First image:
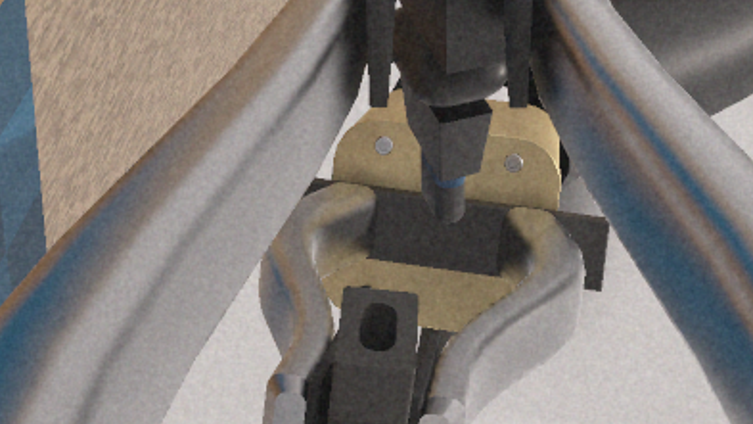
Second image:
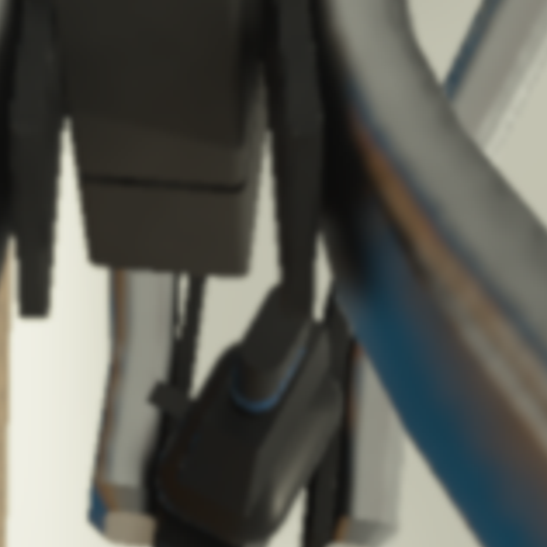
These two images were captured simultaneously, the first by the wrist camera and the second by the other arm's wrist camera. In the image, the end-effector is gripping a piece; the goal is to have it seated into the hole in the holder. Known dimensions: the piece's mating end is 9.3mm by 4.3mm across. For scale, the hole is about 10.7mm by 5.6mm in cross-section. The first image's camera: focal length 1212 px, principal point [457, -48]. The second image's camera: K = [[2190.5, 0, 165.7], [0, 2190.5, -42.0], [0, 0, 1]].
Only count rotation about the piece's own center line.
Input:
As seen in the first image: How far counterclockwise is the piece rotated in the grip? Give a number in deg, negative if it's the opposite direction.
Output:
21
